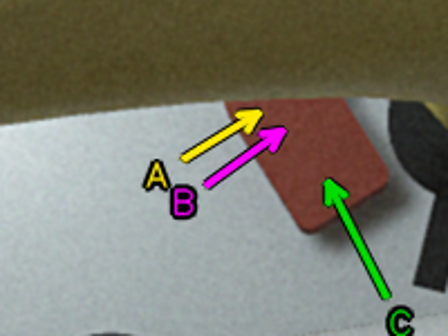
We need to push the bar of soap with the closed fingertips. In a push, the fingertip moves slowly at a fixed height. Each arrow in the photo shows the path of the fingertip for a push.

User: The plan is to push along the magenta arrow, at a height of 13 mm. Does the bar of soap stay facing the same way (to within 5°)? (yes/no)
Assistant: no
